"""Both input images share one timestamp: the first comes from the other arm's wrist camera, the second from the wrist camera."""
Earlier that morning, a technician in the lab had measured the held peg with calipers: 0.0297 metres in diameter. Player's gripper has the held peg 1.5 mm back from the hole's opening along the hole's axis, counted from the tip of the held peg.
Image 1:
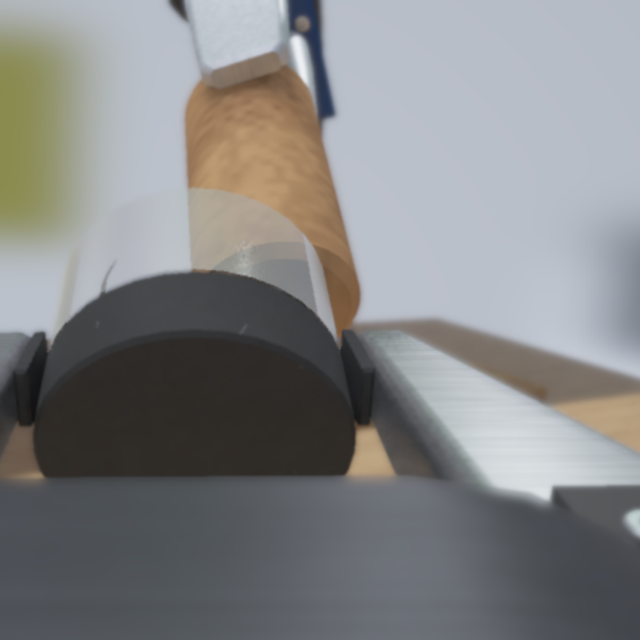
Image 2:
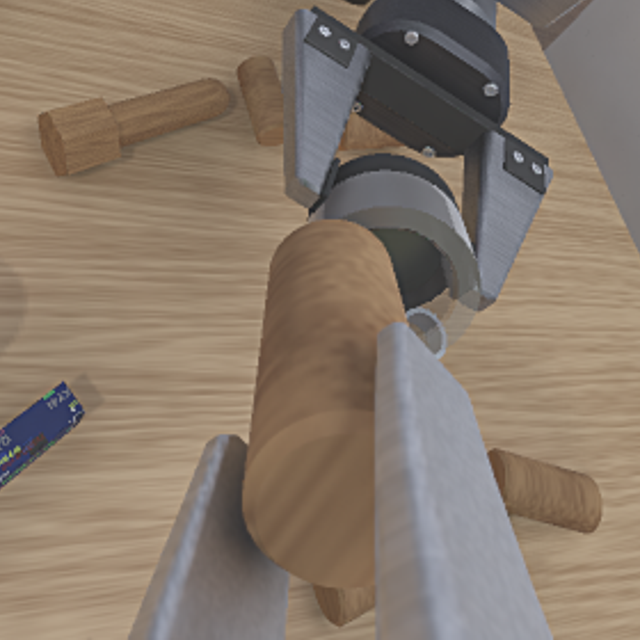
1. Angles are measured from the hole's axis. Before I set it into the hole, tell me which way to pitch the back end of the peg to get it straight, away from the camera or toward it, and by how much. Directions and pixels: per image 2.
Away from the camera by 4°

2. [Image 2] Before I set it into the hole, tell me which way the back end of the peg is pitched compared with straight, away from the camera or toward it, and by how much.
Toward the camera by 4°

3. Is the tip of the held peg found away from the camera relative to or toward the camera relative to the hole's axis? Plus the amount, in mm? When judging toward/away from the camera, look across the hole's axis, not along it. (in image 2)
toward, 5 mm

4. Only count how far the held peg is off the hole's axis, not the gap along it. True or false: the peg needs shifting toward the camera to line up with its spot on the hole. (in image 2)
False

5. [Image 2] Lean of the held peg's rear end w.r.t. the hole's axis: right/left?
right

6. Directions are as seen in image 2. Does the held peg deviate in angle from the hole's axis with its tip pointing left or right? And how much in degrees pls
left, 5°
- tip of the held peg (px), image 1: [278, 314]
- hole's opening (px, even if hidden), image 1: [194, 304]
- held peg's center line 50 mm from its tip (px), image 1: [254, 152]
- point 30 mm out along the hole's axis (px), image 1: [193, 210]
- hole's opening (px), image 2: [388, 289]
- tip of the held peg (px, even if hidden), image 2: [330, 272]
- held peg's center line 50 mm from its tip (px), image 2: [342, 427]
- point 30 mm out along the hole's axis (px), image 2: [395, 378]
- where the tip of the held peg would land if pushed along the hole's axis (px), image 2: [330, 269]
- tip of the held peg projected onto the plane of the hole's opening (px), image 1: [278, 320]

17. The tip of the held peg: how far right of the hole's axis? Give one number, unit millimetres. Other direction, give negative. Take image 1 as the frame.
14

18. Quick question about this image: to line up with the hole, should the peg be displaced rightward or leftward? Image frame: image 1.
It should be displaced leftward.
